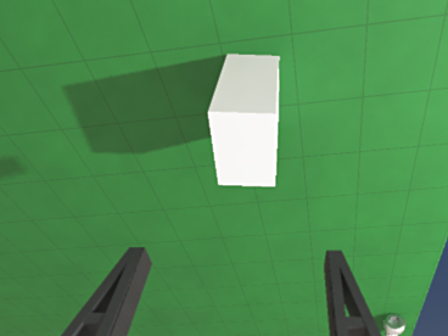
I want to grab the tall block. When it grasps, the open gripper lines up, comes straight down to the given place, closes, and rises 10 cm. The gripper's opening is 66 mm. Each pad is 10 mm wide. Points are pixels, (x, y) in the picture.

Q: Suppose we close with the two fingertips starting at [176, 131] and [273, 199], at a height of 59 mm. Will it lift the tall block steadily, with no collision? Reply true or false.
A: false
